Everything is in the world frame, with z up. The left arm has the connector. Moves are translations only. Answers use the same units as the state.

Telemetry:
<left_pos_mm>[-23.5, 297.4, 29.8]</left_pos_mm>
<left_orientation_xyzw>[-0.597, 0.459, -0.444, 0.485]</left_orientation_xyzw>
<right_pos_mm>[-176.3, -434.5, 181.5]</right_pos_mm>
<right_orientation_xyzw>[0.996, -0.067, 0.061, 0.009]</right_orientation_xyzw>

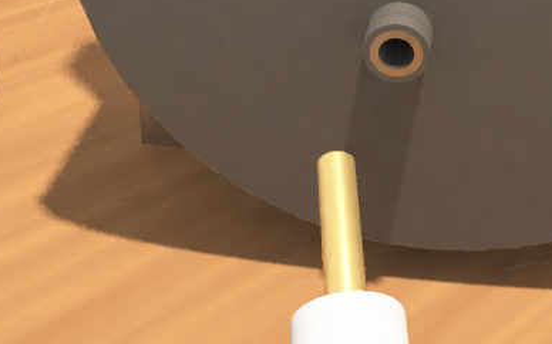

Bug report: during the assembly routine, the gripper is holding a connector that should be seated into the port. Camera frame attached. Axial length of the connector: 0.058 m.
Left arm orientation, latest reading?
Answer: [-0.597, 0.459, -0.444, 0.485]

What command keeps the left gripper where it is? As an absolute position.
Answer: [-23.5, 297.4, 29.8]
